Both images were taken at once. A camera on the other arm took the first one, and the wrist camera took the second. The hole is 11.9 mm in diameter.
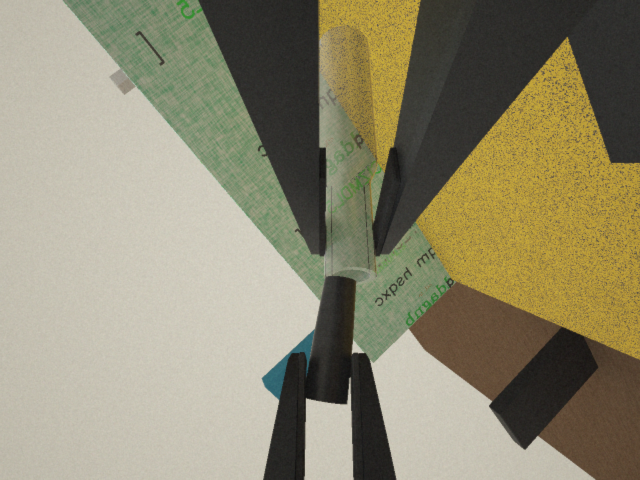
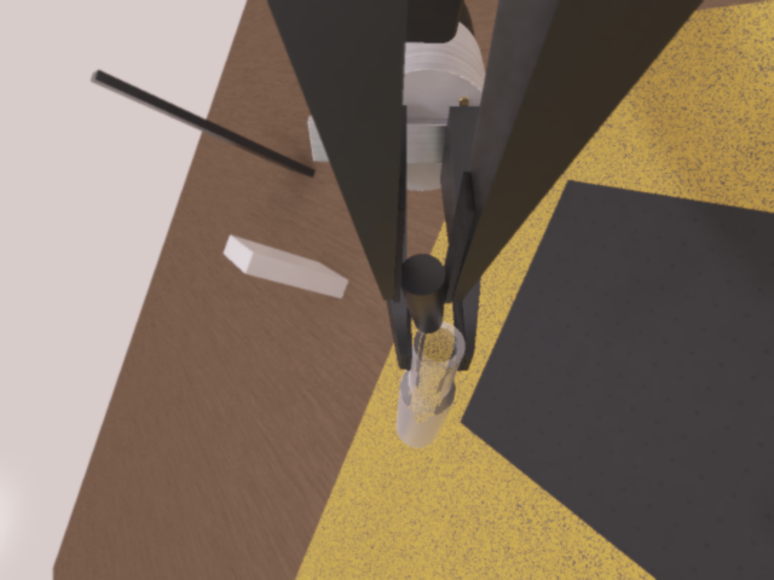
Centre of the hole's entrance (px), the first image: (350,276)
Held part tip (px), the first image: (340,280)
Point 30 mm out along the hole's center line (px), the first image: (354,378)
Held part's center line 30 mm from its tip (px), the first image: (326,389)
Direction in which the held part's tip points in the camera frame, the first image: [0.14, -0.93, 0.33]
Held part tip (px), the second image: (428,319)
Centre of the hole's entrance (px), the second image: (439,344)
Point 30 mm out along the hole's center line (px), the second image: (451,297)
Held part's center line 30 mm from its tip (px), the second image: (422,279)
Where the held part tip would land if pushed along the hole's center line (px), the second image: (427,324)
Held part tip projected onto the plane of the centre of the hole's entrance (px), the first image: (340,268)
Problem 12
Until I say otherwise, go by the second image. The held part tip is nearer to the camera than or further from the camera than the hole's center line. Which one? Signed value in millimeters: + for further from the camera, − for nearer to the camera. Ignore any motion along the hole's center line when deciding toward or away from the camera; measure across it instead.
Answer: 5.7
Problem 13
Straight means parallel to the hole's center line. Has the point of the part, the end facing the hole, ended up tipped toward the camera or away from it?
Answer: Away from it
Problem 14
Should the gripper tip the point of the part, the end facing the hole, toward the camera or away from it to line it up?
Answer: Toward the camera
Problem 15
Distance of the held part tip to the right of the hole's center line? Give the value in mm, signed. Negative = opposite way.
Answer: -5.0
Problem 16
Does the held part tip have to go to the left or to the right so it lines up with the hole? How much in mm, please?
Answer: Right, 5.0 mm
